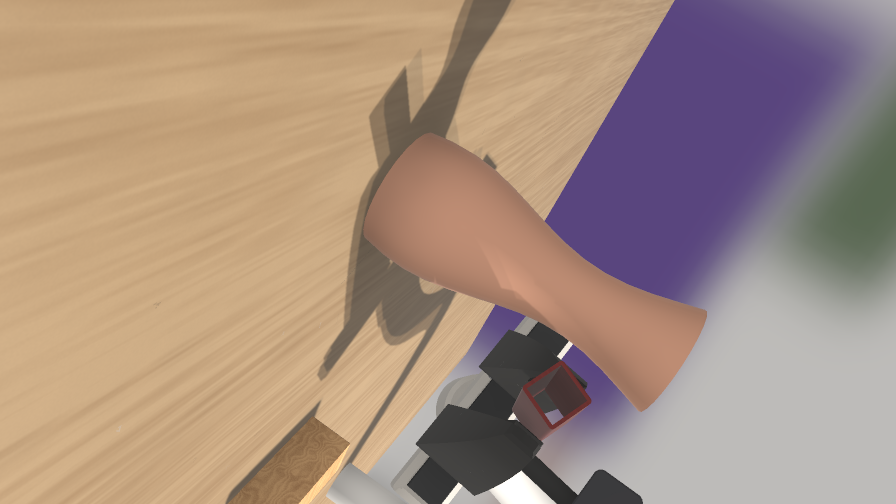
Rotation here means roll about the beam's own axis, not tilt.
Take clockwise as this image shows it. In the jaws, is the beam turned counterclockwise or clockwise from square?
clockwise
